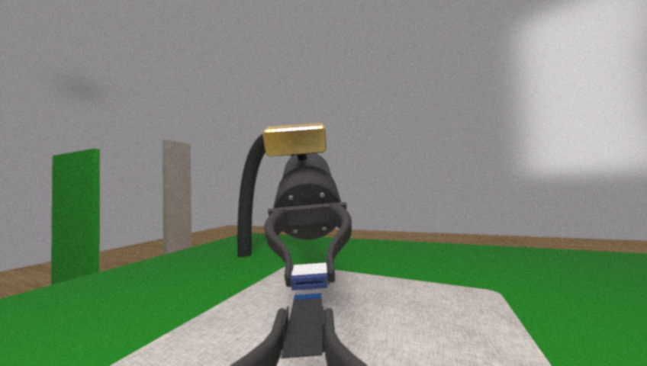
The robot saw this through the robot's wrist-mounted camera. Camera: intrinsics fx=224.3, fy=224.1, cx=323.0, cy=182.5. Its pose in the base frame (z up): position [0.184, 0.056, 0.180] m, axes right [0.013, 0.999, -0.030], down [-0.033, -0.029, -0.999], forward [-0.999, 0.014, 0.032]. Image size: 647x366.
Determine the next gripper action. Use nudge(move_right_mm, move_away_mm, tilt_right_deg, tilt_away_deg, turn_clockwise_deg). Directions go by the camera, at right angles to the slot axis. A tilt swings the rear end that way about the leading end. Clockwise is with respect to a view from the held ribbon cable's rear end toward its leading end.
nudge(0.0, 0.1, 0, 0, 0)
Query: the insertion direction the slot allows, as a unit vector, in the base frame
[-1.00, 0.00, 0.06]
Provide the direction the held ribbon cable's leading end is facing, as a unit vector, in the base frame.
[-1.00, 0.00, 0.06]
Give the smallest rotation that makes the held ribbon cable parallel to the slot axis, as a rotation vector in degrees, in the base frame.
[0, 0, 0]
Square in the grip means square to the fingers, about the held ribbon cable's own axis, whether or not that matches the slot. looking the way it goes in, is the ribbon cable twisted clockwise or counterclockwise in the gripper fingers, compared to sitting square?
counterclockwise
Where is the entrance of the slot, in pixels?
[309, 283]
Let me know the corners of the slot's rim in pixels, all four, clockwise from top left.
[295, 282], [322, 280], [322, 283], [296, 285]
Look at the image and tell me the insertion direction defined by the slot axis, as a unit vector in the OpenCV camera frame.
[-0.02, -0.03, 1.00]
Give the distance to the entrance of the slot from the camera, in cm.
17.6 cm
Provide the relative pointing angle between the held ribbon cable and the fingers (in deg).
0°
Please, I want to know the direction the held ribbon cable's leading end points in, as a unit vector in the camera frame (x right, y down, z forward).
[-0.02, -0.03, 1.00]
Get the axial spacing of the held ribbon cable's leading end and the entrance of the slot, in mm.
11.4 mm
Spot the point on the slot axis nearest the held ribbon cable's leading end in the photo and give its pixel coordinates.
[308, 291]
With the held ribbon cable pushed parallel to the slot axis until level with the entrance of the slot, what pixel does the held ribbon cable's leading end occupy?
[309, 283]
